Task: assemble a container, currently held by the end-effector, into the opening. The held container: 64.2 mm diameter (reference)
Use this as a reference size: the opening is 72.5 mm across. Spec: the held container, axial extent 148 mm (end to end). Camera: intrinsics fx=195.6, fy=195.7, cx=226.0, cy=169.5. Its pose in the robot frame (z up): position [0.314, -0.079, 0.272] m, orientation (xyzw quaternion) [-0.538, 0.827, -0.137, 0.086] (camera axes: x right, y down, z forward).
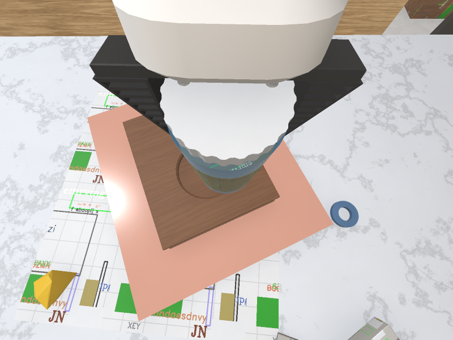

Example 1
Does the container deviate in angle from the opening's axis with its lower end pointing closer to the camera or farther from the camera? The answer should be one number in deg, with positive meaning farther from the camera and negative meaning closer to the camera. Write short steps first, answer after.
Lower end at [225, 166]
50 mm back along its center line: [226, 154]
If it were straight, that would be at [225, 148]
The difference has a component of 5.9 px closer to the camera
At about 0.98 px/mm, that's 5.9 / 0.98 = 6.0 mm
Its top leans asin(6.0 / 50) = 7° that way, so its lower end points farther from the camera
Answer: 7
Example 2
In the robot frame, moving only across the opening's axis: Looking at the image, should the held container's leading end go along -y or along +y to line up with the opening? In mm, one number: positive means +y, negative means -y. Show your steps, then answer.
Move right ≈ -22.7 mm, along [-0.28, -0.96, 0.00]
Move farther from the camera ≈ 4.2 mm, along [0.96, -0.28, 0.00]
y: -22.7 × -0.96 + 4.2 × -0.28 = 20.6 mm
Answer: 20.6
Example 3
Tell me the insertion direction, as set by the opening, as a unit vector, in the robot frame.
[0.00, 0.00, -1.00]
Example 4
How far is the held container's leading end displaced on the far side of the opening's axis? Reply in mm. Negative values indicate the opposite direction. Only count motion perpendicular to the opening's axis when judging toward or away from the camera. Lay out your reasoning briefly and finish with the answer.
Lower end at [225, 166], opening at [207, 168]
Gap along the axis ≈ 8.5 mm
Pushed straight in, it lands at [225, 168]
Its miss has a component of 3.2 px closer to the camera
Scale that way ≈ 0.77 px/mm
Offset = 3.2 / 0.77 = 4.2 mm
Answer: -4.2
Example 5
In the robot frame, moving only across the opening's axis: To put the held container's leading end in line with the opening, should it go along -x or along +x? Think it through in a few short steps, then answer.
Move right ≈ -22.7 mm, along [-0.28, -0.96, 0.00]
Move farther from the camera ≈ 4.2 mm, along [0.96, -0.28, 0.00]
x: -22.7 × -0.28 + 4.2 × 0.96 = 10.4 mm
Answer: +x
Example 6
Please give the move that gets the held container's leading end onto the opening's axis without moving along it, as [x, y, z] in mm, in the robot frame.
[10.3, 20.7, 0.0]
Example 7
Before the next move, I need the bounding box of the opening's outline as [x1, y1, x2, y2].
[177, 141, 236, 197]
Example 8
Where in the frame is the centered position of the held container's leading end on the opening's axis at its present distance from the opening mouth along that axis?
[206, 165]
